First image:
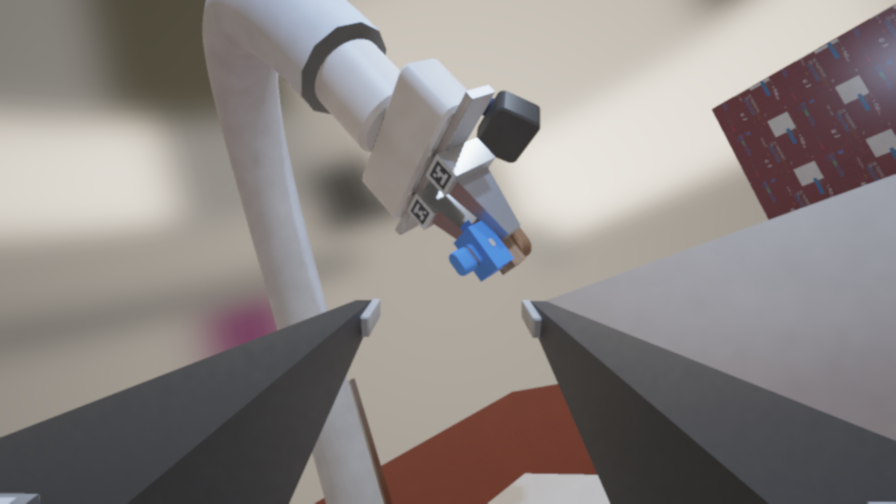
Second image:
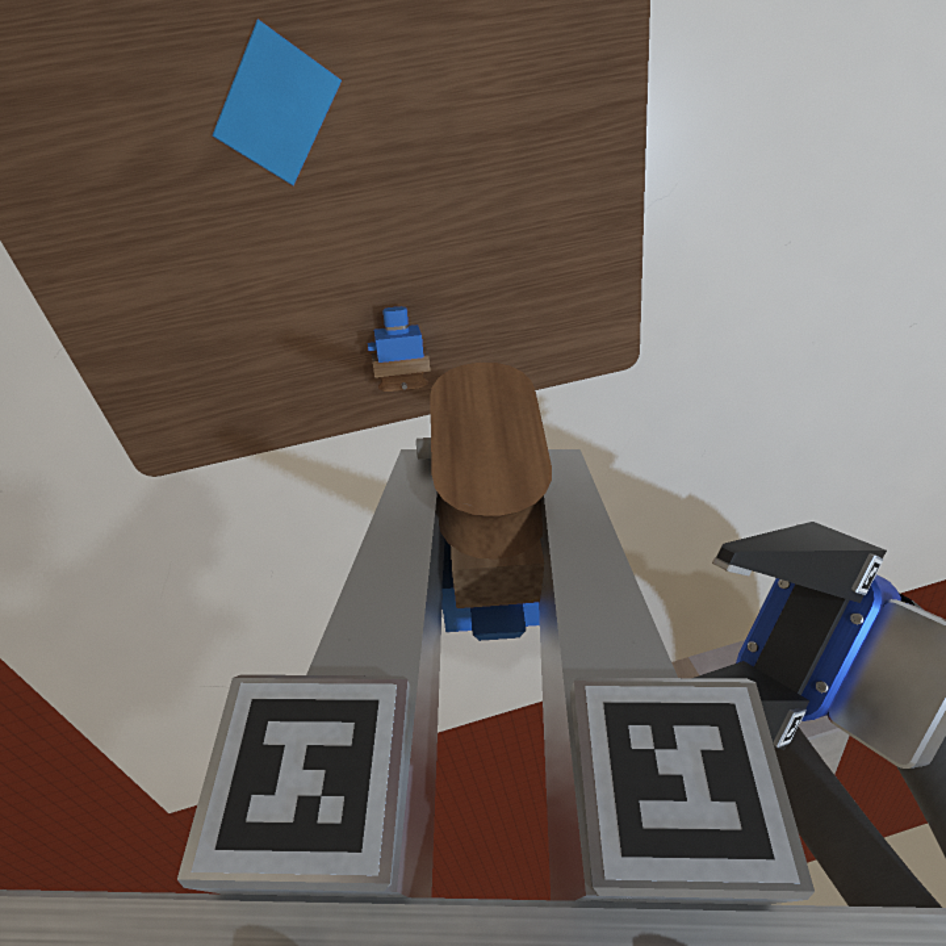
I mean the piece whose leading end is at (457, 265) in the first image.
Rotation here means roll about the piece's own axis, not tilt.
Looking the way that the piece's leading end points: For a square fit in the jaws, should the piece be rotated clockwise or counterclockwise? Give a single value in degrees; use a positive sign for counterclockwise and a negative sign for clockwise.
-5

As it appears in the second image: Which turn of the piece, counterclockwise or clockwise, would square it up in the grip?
Clockwise

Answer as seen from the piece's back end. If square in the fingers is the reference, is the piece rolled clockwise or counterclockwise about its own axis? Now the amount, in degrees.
5° counterclockwise
